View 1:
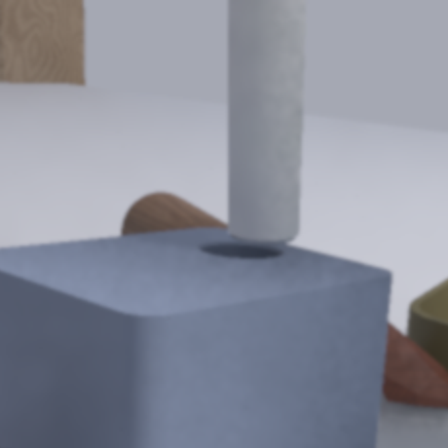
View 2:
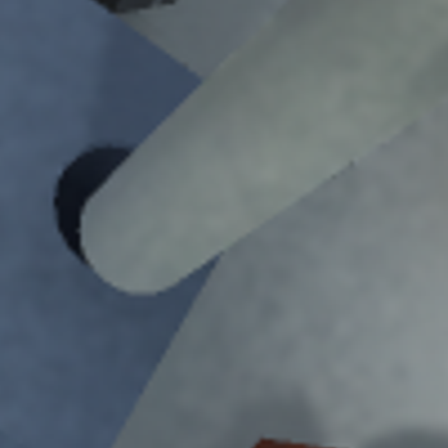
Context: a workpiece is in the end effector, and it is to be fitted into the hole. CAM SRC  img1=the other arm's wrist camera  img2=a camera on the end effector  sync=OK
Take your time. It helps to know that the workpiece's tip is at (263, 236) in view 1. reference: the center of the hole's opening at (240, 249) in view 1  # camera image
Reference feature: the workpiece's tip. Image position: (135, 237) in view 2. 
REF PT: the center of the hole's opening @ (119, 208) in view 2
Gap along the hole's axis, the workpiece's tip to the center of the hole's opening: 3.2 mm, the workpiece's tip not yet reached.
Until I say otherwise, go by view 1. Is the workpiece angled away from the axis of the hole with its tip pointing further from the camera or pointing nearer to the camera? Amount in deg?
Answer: further, 4 degrees
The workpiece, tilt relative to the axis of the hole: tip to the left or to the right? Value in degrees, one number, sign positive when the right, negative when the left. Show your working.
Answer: Tip at (263, 236)
30 mm back along its center line: (265, 82)
If it were straight, that would be at (271, 81)
The difference has a component of 5.5 px to the left
At about 5.18 px/mm, that's 5.5 / 5.18 = 1.1 mm
Its back end leans asin(1.1 / 30) = 2° that way, so its tip points to the right
Answer: 2
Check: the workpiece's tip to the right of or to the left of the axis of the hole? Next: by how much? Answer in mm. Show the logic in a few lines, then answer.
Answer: Tip at (263, 236), hole at (240, 249)
Gap along the axis ≈ 3.2 mm
Pushed straight in, it lands at (262, 251)
Its miss has a component of 22.0 px to the right
Scale that way ≈ 4.86 px/mm
Offset = 22.0 / 4.86 = 4.5 mm
Answer: right, 4.5 mm
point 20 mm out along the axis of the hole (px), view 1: (245, 149)
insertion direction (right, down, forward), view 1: [-0.08, 0.92, 0.38]
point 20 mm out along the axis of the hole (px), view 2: (188, 160)
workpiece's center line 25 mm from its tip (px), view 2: (212, 172)
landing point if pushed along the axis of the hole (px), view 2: (125, 243)
